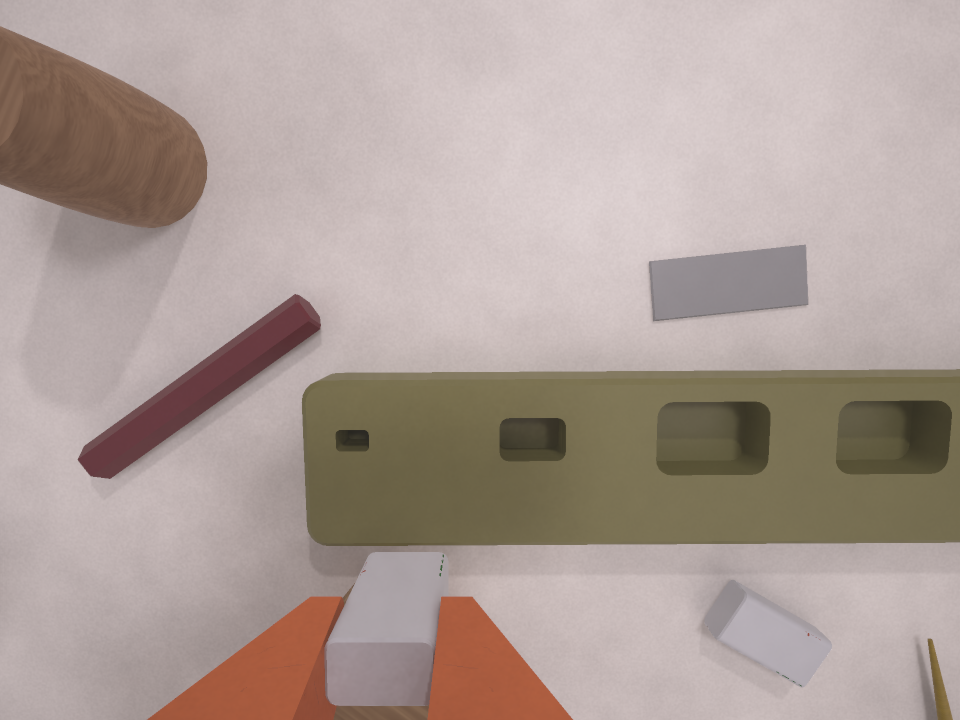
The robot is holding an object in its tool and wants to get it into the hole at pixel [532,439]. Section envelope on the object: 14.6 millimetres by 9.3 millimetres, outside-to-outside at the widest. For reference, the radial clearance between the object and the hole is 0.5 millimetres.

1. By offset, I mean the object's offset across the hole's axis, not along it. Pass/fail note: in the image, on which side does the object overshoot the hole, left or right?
Left

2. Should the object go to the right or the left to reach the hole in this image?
The right

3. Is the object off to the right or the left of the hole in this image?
The left

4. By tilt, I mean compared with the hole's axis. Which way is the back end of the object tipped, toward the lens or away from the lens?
Toward the lens

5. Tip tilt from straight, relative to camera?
2° away from the camera.

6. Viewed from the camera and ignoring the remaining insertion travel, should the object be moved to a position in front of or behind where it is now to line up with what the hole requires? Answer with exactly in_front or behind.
in_front

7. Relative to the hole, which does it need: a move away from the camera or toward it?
toward
